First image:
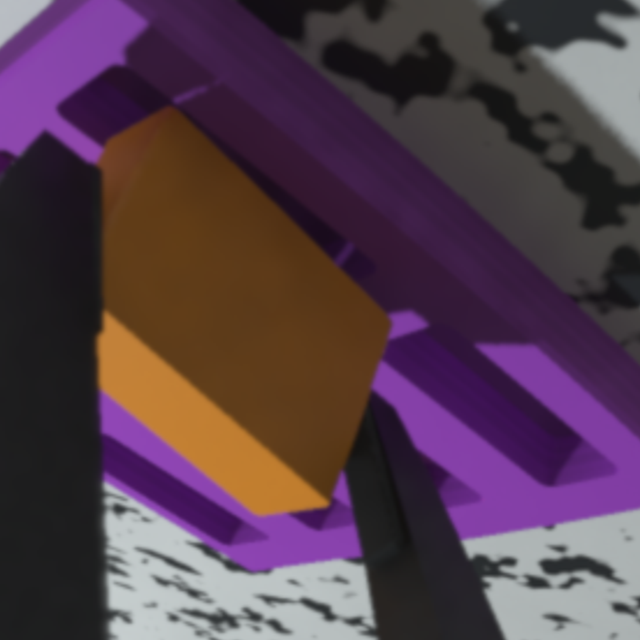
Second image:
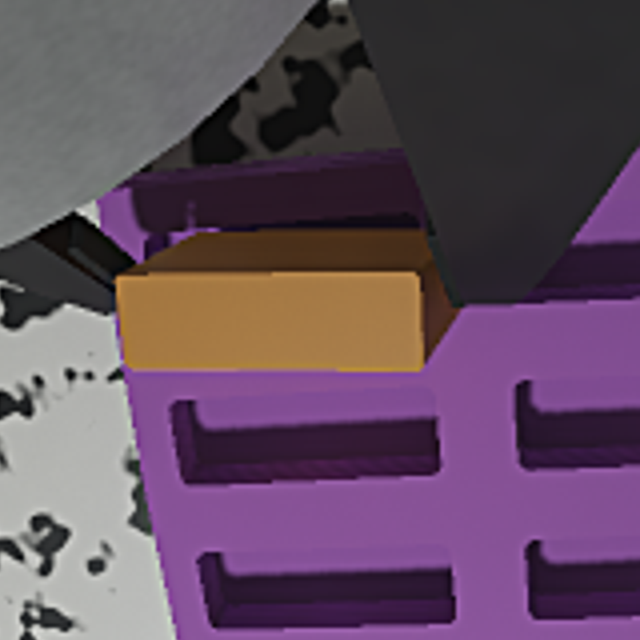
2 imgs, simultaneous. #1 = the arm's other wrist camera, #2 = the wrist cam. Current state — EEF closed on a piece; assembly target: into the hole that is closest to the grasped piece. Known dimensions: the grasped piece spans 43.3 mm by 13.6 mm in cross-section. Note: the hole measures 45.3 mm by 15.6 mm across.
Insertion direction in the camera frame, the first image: [0.34, -0.80, 0.50]
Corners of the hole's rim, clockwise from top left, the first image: (49, 109), (118, 58), (383, 270), (304, 301)
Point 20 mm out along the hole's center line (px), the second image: (249, 303)
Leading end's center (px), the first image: (255, 234)
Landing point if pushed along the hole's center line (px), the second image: (325, 269)
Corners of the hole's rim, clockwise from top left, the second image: (141, 235), (418, 211), (427, 309), (155, 328)
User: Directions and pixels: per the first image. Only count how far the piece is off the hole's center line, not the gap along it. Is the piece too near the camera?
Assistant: No
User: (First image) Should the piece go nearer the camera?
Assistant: Yes
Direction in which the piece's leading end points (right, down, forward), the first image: [0.40, -0.75, 0.53]
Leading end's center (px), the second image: (323, 272)
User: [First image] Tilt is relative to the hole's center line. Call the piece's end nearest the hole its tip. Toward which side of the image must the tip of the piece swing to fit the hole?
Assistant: Left
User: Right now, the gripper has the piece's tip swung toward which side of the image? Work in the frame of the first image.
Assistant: Right
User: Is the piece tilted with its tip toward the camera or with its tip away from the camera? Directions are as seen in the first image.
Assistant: It's tilted 2.6° with its tip away from the camera.
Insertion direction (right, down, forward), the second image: [0.00, -0.39, 0.92]
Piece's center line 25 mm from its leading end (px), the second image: (271, 314)
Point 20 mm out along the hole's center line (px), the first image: (172, 318)
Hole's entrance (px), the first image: (220, 190)
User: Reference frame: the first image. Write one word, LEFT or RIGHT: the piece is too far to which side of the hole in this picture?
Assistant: RIGHT
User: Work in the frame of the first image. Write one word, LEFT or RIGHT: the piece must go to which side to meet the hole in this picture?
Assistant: LEFT
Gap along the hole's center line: 2.0 mm
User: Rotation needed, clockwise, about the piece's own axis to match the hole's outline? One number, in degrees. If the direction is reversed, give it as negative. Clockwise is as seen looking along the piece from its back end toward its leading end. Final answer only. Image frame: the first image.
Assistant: -2.8
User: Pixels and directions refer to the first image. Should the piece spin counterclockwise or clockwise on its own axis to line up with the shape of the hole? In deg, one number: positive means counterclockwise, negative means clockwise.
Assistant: 2.8
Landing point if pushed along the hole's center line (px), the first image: (259, 222)
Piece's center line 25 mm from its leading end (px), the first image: (185, 389)
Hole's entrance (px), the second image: (281, 271)
